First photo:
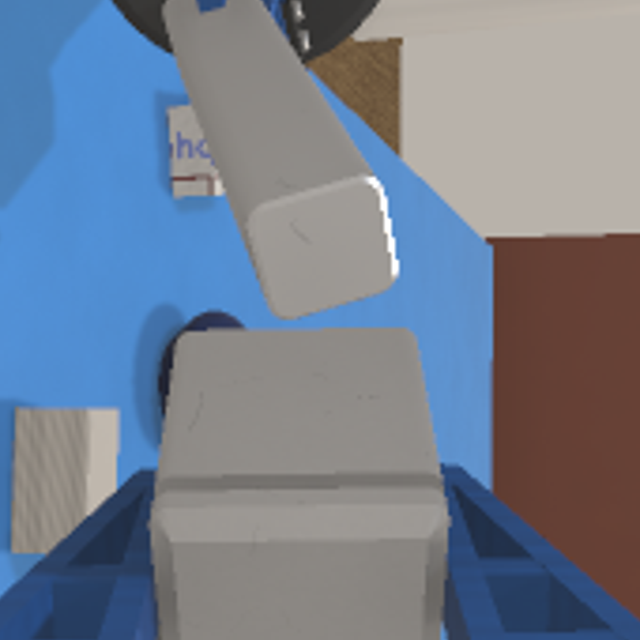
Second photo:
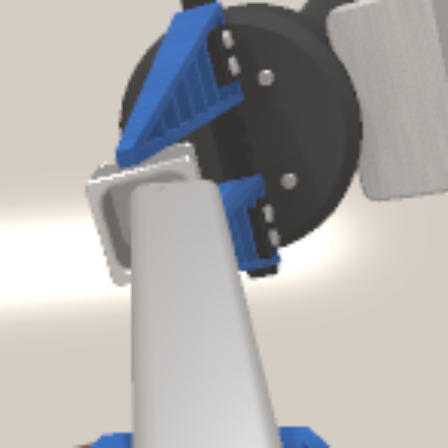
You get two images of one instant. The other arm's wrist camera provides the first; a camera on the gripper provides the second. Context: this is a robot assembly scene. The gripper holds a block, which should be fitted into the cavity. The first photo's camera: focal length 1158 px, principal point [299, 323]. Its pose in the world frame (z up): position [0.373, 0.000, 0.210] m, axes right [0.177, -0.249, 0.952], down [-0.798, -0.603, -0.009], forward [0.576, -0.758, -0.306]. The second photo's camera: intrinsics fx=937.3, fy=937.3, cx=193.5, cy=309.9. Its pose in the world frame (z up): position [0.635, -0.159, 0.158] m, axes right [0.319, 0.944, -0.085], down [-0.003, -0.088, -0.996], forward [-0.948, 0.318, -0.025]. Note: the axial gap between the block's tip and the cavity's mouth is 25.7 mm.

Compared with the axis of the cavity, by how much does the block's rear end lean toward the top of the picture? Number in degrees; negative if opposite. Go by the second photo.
-11
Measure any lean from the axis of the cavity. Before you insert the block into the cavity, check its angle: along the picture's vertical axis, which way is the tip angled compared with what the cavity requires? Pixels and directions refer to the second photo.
Up
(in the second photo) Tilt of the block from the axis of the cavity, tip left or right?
Left
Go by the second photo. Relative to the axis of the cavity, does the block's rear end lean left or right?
Right
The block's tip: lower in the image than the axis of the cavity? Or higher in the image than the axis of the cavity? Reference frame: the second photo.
Higher
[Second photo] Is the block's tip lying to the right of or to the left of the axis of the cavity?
Right
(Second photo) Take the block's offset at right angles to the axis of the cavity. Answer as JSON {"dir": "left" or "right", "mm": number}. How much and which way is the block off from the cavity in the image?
{"dir": "right", "mm": 5.9}
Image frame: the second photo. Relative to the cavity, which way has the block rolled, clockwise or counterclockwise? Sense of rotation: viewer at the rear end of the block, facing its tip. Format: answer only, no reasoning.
Clockwise
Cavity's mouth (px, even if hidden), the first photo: [297, 424]
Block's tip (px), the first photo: [325, 252]
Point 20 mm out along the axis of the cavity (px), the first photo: [296, 326]
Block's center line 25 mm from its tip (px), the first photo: [284, 168]
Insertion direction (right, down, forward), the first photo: [0.01, 0.52, -0.85]
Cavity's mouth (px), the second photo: [152, 223]
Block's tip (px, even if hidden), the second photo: [176, 222]
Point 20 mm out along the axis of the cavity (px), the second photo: [148, 243]
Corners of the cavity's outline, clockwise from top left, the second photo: [96, 191], [184, 168], [206, 254], [120, 276]
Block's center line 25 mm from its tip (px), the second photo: [183, 280]
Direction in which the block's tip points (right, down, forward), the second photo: [-0.06, -0.47, 0.88]
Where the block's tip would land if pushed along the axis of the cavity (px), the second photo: [178, 198]
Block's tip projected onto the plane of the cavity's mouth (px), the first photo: [333, 369]
